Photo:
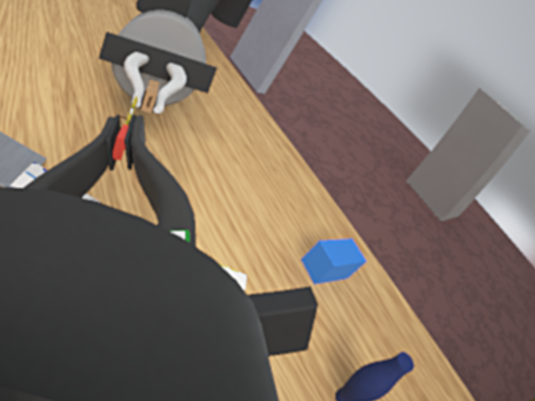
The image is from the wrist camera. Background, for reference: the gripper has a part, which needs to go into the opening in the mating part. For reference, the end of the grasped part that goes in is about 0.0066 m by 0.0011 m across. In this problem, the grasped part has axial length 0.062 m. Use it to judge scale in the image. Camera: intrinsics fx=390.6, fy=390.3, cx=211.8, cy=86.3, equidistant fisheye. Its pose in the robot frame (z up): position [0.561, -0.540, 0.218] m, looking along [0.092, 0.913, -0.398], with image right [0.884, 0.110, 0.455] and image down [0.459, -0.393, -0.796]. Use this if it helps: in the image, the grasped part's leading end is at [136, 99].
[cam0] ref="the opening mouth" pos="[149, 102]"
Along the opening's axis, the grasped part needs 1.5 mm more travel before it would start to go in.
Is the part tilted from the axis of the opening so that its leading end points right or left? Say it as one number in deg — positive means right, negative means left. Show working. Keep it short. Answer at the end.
Leading end at [136, 99]
50 mm back along its center line: [123, 136]
If it were straight, that would be at [123, 137]
The difference has a component of 0.6 px left
At about 2.48 px/mm, that's 0.6 / 2.48 = 0.2 mm
Its rear end leans asin(0.2 / 50) = 0° that way
So: 0
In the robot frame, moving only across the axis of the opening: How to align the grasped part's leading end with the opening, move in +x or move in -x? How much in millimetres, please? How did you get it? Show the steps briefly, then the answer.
Move right ≈ 6.9 mm, along [0.98, 0.15, 0.15]
Move away from the camera ≈ 0.1 mm, along [0.18, -0.17, -0.97]
x: 6.9 × 0.98 + 0.1 × 0.18 = 6.8 mm
So: +x, 6.8 mm
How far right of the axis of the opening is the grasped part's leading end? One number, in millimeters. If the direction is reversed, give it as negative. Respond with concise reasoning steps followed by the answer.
Leading end at [136, 99], opening at [149, 102]
Gap along the axis ≈ 1.5 mm
Pushed straight in, it lands at [136, 98]
Its miss has a component of 13.1 px left
Scale that way ≈ 1.89 px/mm
Offset = 13.1 / 1.89 = 6.9 mm
So: -6.9
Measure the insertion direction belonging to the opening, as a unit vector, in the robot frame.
[-0.11, 0.97, -0.20]
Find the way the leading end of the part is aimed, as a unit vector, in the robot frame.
[-0.11, 0.97, -0.20]
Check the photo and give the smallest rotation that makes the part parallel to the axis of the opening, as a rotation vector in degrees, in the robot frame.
[0, 0, 0]
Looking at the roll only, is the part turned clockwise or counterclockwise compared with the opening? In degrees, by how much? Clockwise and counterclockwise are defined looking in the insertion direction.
Unclear from this view: somewhere between 23 degrees clockwise and 5 degrees counterclockwise. A closer look or another angle would help.
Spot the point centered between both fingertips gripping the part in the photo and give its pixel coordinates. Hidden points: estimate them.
[127, 128]
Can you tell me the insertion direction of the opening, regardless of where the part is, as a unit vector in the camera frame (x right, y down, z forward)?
[-0.08, -0.28, 0.96]
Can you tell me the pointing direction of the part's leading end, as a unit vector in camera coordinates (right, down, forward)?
[-0.08, -0.27, 0.96]
